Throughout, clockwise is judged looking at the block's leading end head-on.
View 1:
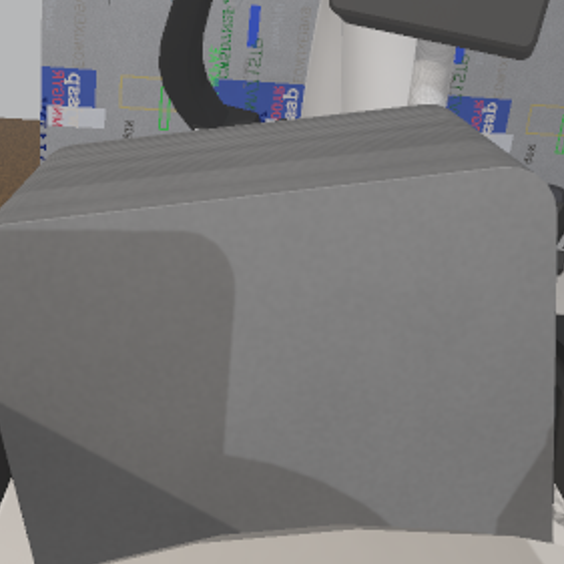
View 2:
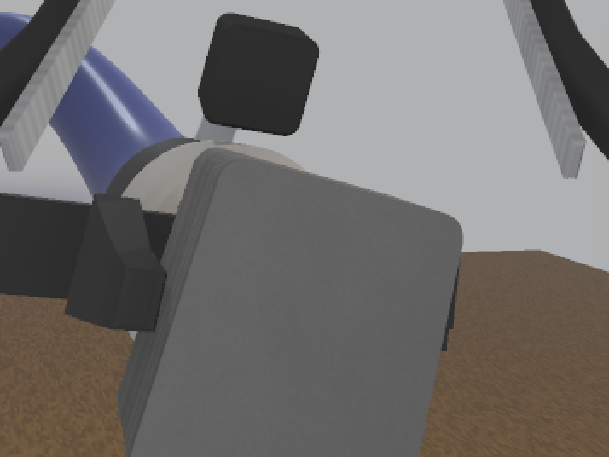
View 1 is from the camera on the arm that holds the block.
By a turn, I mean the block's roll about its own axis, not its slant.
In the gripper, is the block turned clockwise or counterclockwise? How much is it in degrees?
clockwise, 6.1 deg

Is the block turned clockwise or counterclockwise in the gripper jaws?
clockwise
